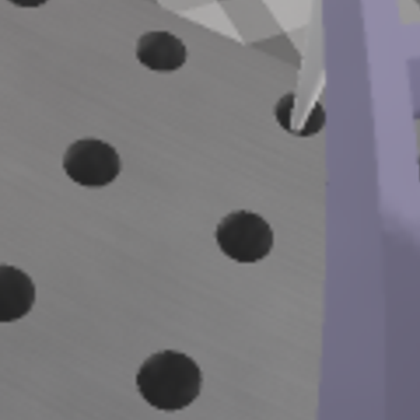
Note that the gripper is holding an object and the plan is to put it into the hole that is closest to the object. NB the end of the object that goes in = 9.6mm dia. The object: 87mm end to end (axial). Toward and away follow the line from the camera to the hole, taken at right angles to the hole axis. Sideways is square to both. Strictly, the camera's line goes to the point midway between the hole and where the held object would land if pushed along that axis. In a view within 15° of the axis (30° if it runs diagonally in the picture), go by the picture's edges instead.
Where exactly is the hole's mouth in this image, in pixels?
x=244, y=236

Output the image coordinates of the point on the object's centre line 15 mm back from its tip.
x=316, y=67

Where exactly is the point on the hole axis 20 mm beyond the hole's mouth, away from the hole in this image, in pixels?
x=280, y=179

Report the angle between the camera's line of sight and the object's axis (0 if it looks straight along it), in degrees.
35.8°

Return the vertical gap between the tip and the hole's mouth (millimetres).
35.8 mm

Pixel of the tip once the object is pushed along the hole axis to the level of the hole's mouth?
x=230, y=237

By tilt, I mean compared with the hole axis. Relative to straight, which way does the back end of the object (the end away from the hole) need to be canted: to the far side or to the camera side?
Far side

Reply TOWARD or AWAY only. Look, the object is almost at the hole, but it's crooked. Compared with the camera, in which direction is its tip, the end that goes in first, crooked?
AWAY

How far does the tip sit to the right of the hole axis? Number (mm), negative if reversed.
-2.2

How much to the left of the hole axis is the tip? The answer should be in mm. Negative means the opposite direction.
2.2

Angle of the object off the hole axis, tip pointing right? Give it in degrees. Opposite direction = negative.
5.5

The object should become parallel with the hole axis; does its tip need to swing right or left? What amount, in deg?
Left, 5.5°

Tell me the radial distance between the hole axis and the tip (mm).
2.8 mm
